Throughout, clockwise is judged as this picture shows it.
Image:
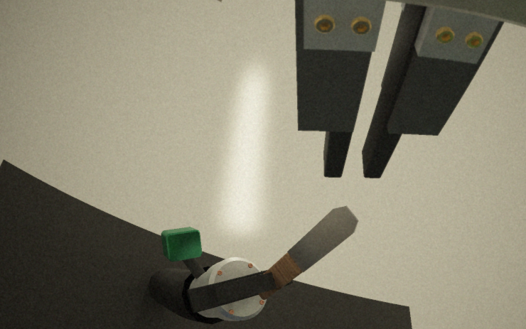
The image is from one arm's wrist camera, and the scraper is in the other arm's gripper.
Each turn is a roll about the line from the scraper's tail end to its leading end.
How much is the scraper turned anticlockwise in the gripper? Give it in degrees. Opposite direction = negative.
15
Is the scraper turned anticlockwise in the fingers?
Yes
